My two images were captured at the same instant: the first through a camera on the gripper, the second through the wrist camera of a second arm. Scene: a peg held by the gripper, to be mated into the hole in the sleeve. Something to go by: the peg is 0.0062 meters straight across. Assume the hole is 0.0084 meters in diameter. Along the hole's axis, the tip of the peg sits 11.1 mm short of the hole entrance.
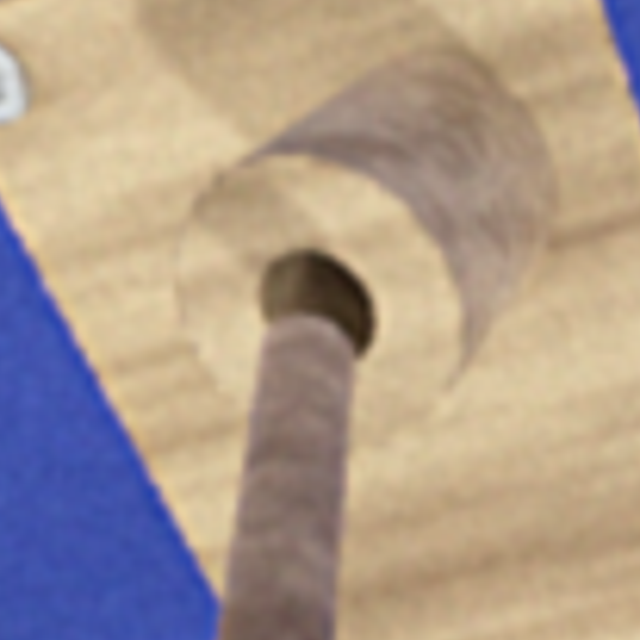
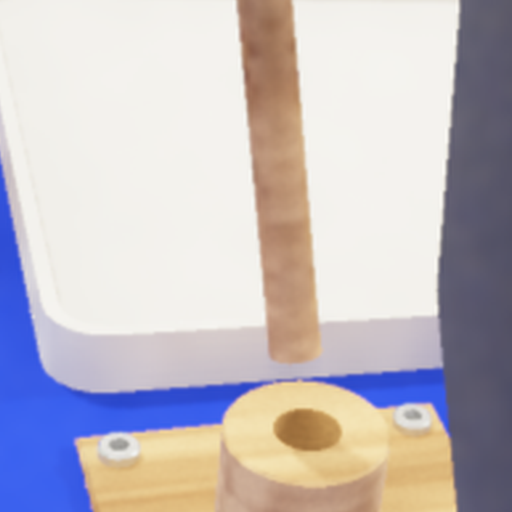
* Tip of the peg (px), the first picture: [308, 358]
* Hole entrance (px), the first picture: [318, 310]
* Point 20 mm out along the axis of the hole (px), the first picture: [227, 403]
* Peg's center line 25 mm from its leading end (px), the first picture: [282, 583]
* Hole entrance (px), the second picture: [307, 429]
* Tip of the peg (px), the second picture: [295, 353]
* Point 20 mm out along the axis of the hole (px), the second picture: [324, 291]
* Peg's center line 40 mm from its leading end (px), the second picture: [265, 13]
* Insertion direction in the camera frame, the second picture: [-0.17, 0.84, 0.52]
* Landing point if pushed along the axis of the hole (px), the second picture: [286, 428]
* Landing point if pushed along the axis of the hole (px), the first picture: [353, 310]

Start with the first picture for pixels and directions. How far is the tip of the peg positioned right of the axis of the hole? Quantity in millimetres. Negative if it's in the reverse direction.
2.5

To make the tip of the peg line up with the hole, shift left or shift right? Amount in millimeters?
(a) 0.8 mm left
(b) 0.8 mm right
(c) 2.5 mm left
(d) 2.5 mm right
c

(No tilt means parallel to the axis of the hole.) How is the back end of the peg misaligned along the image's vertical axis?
Tilted down

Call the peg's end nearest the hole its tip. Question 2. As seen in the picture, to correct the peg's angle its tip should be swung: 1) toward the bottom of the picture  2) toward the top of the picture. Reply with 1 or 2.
1

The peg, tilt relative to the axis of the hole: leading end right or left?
Left
